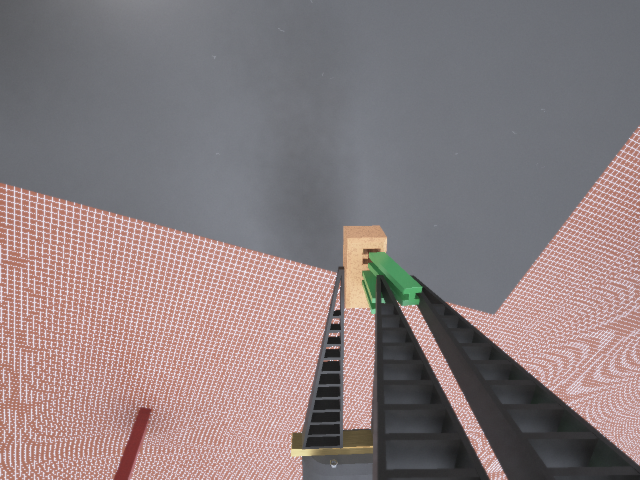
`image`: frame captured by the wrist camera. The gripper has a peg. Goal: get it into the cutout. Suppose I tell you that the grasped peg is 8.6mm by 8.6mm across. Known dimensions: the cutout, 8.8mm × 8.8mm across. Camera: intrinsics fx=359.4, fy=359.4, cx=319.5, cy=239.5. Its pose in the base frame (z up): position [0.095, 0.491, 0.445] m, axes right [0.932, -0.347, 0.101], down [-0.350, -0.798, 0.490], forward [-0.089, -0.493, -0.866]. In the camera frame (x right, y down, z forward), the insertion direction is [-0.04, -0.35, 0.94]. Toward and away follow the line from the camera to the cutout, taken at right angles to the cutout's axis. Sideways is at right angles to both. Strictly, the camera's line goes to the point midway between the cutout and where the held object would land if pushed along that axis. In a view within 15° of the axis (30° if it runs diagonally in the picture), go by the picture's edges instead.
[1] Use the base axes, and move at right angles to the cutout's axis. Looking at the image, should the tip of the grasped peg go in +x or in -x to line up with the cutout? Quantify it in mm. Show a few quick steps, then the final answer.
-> Move right ≈ -1.5 mm, along [1.00, 0.07, -0.01]
Move away from the camera ≈ -2.2 mm, along [0.07, -0.98, 0.17]
x: -1.5 × 1.0 + -2.2 × 0.07 = -1.7 mm
Answer: -x, 1.7 mm

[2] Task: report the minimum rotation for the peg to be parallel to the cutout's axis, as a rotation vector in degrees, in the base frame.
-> [-4, -10, 2]

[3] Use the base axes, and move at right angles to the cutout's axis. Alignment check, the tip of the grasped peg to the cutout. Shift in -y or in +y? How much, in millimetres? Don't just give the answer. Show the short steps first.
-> Move right ≈ -1.5 mm, along [1.00, 0.07, -0.01]
Move away from the camera ≈ -2.2 mm, along [0.07, -0.98, 0.17]
y: -1.5 × 0.07 + -2.2 × -0.98 = 2.1 mm
Answer: +y, 2.1 mm

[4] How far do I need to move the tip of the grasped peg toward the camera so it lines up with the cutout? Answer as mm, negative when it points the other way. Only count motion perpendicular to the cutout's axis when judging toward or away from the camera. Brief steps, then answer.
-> Leading end at x=375, y=259, cutout at x=371, y=256
Gap along the axis ≈ 1.0 mm
Pushed straight in, it lands at x=375, y=258
Its miss has a component of 3.7 px away from the camera
Scale that way ≈ 1.7 px/mm
Offset = 3.7 / 1.7 = 2.2 mm
Answer: 2.2

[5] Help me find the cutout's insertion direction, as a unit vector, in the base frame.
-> [0.00, -0.17, -0.99]

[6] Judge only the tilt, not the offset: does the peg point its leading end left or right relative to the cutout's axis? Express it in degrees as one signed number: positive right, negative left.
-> -10

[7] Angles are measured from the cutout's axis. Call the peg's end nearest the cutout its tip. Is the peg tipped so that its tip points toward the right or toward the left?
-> Its tip points toward the left.

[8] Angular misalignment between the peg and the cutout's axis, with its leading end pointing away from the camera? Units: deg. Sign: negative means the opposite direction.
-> -5

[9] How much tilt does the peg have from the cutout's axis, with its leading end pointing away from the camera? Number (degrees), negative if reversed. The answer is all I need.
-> -5

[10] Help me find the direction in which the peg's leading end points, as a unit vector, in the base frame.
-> [-0.18, -0.09, -0.98]
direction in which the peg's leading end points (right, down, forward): [-0.24, -0.34, 0.91]
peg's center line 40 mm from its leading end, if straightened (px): x=393, y=296
